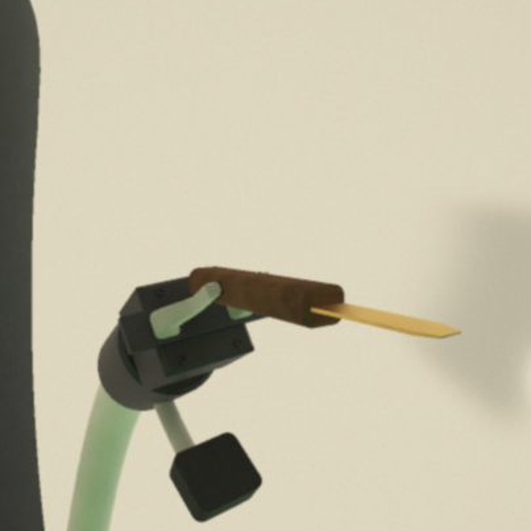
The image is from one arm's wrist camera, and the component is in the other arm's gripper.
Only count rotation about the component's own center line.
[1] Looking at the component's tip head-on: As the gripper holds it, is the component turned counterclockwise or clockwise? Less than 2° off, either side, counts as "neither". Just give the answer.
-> Clockwise
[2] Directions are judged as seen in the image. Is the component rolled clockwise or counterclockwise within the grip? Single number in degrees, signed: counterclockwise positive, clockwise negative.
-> -6
